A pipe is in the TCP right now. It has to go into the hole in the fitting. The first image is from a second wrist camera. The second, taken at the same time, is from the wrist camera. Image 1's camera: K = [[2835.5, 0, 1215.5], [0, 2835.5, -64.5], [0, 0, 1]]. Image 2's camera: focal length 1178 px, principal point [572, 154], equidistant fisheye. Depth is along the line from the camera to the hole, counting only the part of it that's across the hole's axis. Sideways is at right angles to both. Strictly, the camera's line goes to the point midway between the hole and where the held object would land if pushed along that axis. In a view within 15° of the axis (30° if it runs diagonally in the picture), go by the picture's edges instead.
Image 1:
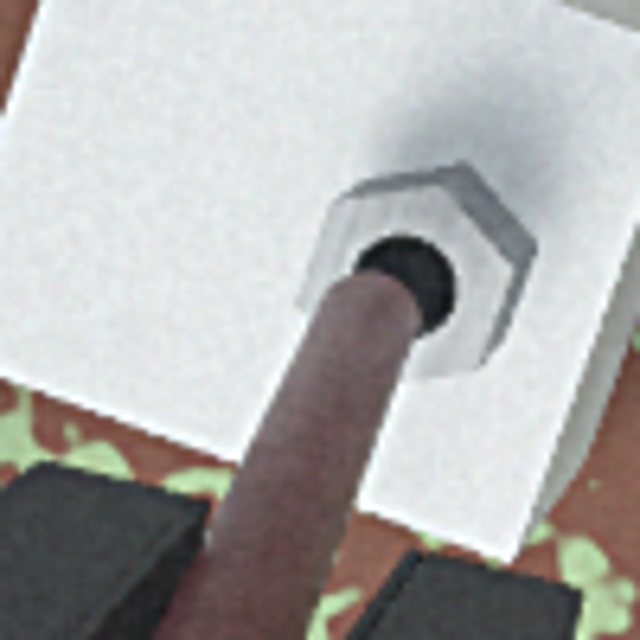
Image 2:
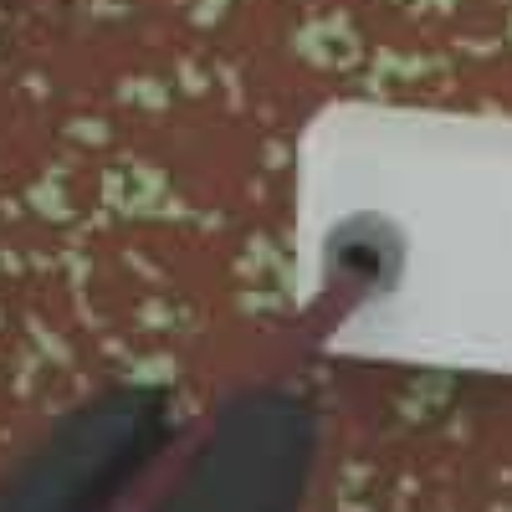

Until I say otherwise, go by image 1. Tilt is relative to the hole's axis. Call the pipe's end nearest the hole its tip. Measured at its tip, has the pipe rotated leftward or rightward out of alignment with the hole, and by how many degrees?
Leftward, 9.3°
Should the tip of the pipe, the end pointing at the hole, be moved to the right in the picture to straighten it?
Yes
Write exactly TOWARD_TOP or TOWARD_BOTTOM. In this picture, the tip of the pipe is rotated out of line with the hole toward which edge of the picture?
TOWARD_TOP
